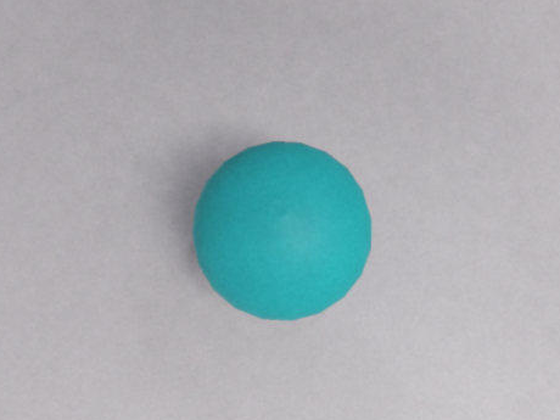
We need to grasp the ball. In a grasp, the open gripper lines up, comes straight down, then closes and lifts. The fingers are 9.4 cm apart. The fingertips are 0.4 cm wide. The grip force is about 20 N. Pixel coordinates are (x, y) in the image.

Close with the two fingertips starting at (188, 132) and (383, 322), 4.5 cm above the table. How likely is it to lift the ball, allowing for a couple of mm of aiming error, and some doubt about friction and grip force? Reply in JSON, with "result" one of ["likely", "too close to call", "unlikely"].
{"result": "too close to call"}
